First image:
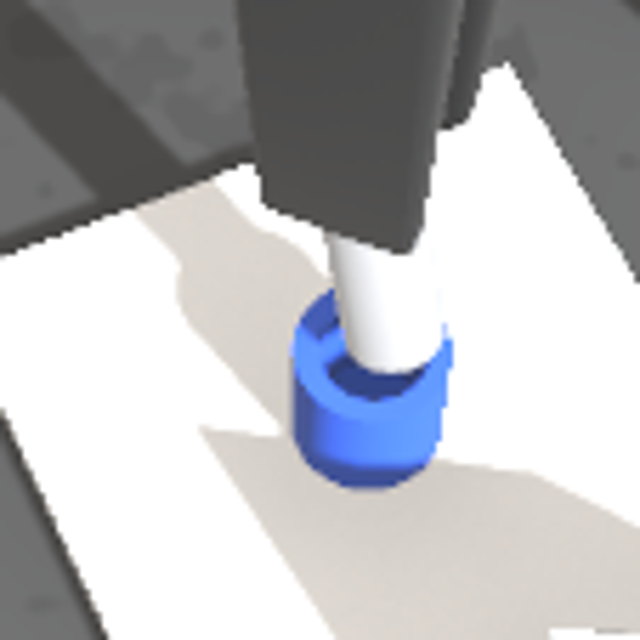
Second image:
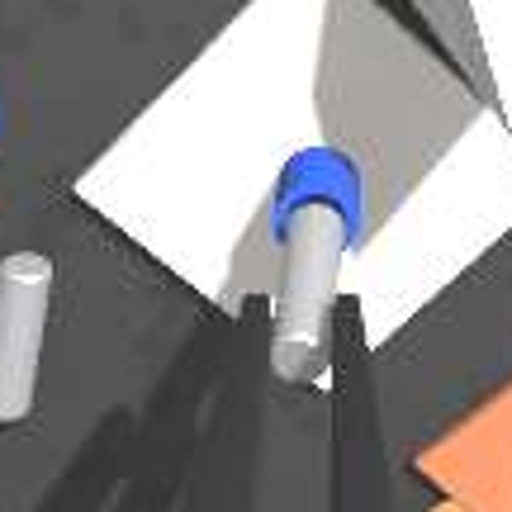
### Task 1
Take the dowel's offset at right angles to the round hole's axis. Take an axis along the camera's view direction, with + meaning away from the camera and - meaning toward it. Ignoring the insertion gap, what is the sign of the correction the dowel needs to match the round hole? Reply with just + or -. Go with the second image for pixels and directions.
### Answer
+
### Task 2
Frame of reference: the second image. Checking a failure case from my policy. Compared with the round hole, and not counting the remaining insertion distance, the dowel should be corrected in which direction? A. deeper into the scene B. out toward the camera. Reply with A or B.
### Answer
A
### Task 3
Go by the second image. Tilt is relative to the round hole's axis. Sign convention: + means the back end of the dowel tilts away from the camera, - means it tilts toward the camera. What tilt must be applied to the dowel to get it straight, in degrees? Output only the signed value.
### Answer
-11
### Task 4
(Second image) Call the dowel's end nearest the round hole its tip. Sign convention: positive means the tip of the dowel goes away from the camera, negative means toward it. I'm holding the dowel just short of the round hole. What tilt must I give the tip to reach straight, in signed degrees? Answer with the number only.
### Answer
11
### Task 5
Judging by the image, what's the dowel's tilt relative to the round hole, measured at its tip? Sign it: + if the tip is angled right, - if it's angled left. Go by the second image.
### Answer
3°
